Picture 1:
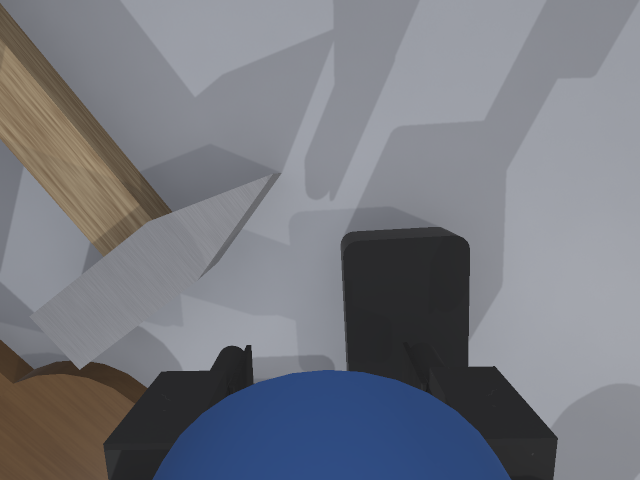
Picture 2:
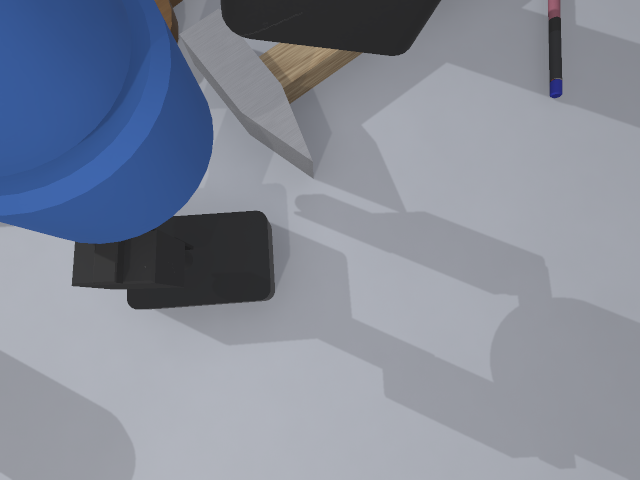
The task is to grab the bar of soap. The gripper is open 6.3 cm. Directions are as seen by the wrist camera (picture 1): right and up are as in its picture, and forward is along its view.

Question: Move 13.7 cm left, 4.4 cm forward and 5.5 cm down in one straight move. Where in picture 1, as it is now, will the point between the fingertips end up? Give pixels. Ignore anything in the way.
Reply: (72, 441)

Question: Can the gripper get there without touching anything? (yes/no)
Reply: no

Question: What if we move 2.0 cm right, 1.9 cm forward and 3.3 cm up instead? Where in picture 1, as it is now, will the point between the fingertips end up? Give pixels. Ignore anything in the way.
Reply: (369, 284)

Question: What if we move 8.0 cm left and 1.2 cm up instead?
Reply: (138, 340)

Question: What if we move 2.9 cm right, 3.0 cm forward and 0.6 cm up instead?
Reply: (384, 335)

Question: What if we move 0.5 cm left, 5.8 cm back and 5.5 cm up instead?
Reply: (312, 235)

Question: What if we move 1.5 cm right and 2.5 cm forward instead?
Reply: (357, 350)
